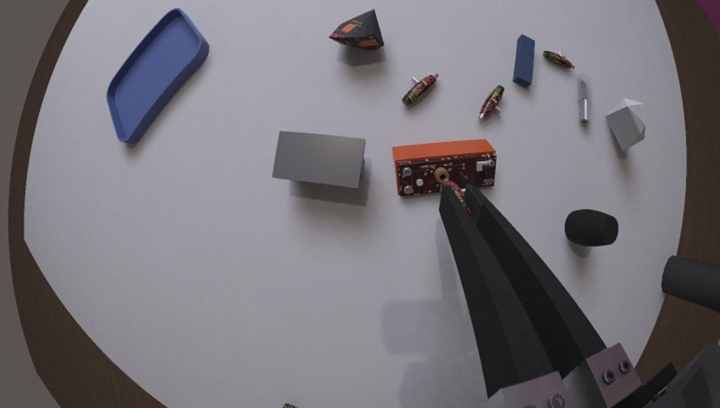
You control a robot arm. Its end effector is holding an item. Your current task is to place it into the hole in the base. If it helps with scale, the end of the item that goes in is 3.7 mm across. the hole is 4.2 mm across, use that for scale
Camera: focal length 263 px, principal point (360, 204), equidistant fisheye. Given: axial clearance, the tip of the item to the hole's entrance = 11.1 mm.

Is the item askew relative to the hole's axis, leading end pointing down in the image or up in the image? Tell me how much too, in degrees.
Can't tell exactly from this view: somewhere between 24.0° up and 13.0° down. I'd look again from closer, or from another side.

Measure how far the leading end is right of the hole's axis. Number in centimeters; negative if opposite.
-0.2

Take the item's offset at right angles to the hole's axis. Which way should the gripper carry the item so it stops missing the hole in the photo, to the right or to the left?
It should carry it to the right.

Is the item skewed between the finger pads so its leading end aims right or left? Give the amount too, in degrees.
Can't tell exactly from this view: somewhere between 27.0° left and 7.0° right. A closer look or another angle would help.

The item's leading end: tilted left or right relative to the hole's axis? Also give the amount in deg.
Can't tell exactly from this view: probably between 24.0° left and 12.0° right. A closer look or another angle would help.

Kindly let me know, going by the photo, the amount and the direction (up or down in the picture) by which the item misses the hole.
Up, 2 mm

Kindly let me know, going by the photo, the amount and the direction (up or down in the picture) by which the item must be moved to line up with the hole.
Down, 2 mm
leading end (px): (445, 181)
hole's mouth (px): (442, 177)
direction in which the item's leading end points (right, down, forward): [0.00, -0.50, 0.87]
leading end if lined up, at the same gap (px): (447, 184)
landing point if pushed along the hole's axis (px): (440, 174)
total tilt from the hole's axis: 0.0°
